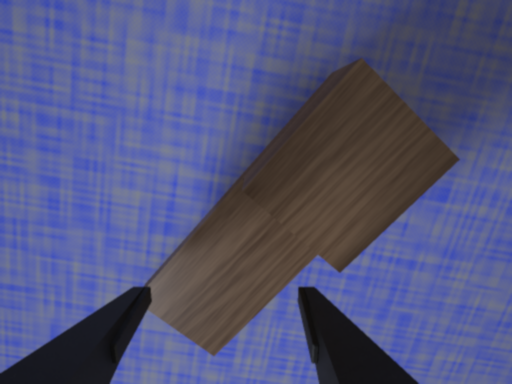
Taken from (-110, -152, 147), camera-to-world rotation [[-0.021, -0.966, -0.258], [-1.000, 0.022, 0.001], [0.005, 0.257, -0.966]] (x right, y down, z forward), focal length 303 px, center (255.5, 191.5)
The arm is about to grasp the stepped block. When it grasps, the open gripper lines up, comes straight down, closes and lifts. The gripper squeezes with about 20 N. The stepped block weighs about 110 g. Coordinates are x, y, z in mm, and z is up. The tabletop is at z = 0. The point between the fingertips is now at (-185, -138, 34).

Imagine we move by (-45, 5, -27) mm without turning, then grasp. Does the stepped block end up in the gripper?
No.
